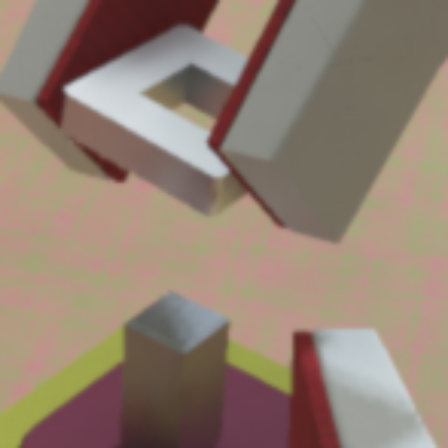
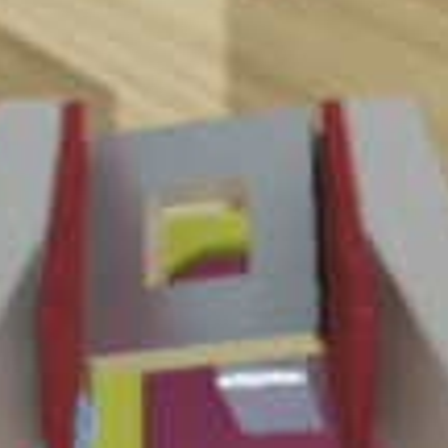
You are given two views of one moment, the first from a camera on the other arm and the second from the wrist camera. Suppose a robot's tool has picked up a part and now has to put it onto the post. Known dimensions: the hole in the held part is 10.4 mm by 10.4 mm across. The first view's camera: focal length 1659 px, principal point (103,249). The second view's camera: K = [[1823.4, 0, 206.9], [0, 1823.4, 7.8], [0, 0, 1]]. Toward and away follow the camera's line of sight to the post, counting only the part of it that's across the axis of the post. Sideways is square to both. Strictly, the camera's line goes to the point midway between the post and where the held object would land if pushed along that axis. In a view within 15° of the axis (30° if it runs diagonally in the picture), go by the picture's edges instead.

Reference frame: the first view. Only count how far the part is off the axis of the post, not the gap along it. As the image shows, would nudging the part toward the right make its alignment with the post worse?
Yes

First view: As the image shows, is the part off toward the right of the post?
Yes

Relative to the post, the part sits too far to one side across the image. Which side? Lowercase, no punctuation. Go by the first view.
right

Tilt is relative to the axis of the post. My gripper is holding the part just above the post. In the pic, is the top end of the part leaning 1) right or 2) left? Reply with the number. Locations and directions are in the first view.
1

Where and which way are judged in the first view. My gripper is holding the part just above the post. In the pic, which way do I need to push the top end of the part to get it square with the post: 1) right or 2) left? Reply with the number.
2

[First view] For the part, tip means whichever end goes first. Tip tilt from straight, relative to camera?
4° away from the camera.

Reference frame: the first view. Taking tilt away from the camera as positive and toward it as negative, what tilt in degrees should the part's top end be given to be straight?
+4°
